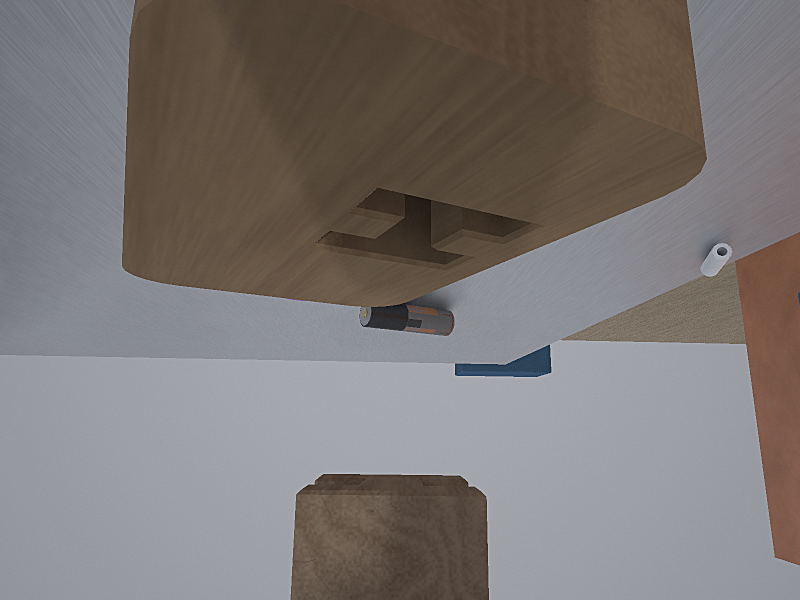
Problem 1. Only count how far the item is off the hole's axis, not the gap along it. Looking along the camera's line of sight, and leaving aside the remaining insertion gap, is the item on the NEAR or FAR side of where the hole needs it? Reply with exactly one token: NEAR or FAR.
FAR

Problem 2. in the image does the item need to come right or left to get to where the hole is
right

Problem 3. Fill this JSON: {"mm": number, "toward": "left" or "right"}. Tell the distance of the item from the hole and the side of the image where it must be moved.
{"mm": 4.0, "toward": "right"}

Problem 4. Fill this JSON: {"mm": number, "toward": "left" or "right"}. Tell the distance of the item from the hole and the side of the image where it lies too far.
{"mm": 4.0, "toward": "left"}
